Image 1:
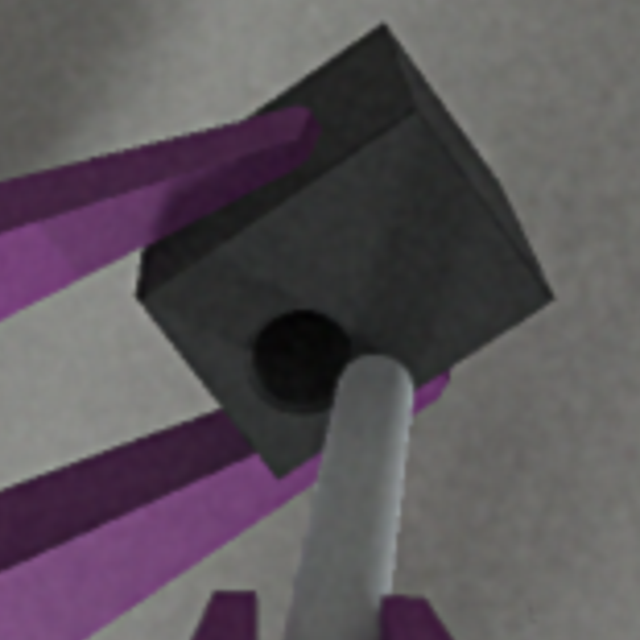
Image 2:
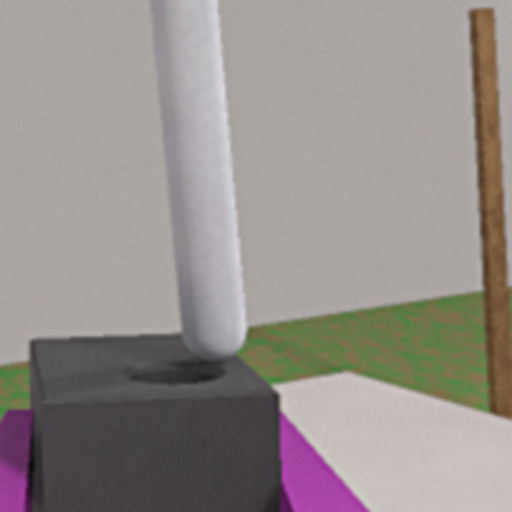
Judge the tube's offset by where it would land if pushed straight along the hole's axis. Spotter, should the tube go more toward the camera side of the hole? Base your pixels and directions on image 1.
Yes
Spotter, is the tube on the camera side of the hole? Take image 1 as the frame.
No
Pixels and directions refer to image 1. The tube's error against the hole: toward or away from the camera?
Away
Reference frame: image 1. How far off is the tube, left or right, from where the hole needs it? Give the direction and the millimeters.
8 mm right
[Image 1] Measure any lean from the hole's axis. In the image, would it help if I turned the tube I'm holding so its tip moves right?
No
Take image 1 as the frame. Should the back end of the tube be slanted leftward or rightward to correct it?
It should be slanted rightward.
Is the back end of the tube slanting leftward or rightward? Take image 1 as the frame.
It slants leftward.
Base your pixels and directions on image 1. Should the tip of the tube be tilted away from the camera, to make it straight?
No
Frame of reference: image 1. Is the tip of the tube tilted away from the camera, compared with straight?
Yes
